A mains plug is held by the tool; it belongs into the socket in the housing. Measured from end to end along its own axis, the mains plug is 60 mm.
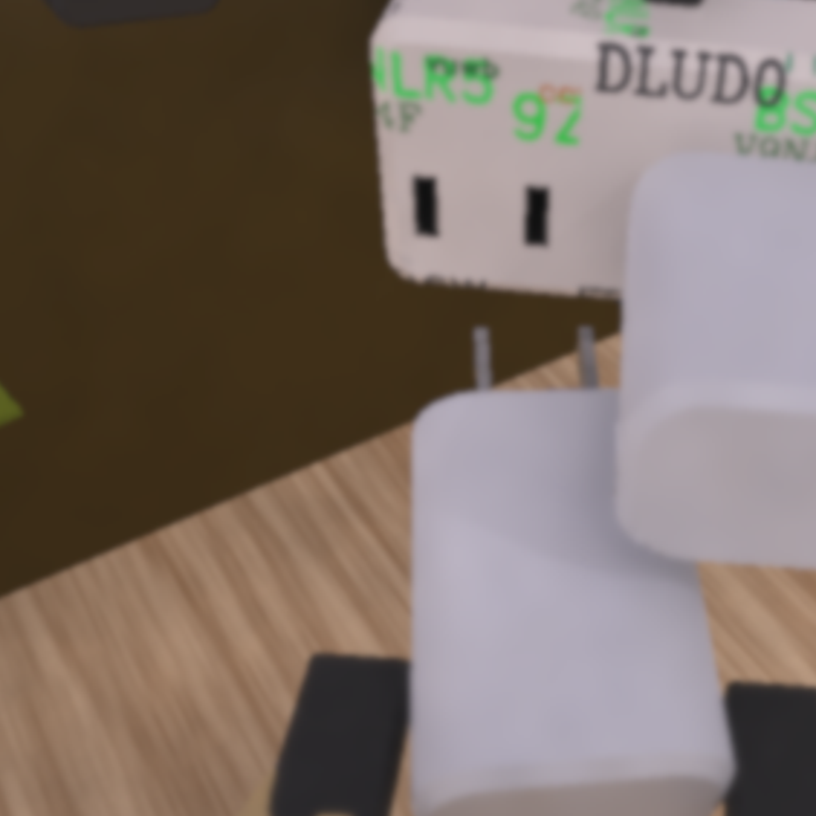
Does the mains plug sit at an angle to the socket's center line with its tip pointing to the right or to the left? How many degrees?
Left, 11°
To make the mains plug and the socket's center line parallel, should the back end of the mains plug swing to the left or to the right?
Left
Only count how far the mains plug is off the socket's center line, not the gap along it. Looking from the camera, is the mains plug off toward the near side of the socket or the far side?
Far side
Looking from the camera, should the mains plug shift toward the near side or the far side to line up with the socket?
Near side
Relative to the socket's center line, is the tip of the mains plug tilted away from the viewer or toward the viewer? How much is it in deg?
Toward, 9°
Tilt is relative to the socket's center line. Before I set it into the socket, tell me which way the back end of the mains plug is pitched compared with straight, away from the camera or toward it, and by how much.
Away from the camera by 9°
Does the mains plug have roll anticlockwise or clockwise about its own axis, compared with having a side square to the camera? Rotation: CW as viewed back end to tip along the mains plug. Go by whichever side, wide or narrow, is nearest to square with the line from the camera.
Clockwise
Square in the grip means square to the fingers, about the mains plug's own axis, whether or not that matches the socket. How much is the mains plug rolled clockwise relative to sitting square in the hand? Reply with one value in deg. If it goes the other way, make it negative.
1
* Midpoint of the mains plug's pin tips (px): (532, 343)
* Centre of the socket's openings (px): (481, 211)
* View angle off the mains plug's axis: 46°
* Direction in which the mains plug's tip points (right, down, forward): [-0.12, -0.80, 0.59]
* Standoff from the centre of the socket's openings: 1.7 mm
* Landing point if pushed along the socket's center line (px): (534, 335)
